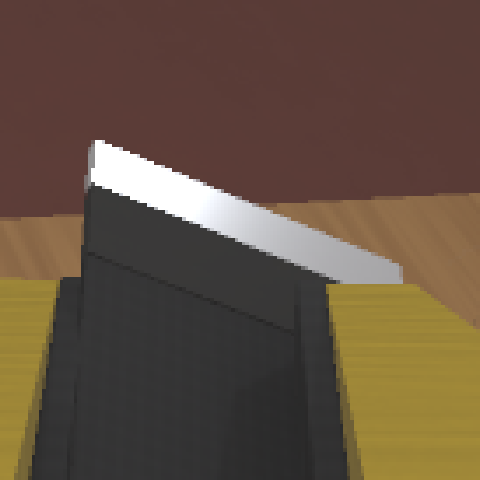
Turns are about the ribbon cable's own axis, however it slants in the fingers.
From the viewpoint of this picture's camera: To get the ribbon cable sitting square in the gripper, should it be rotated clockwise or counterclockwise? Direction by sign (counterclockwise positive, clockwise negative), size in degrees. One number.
29
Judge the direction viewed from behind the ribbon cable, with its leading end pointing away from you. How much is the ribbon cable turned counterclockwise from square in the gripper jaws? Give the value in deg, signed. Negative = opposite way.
-29
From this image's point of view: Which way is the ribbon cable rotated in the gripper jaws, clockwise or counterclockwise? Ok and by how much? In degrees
clockwise, 29°
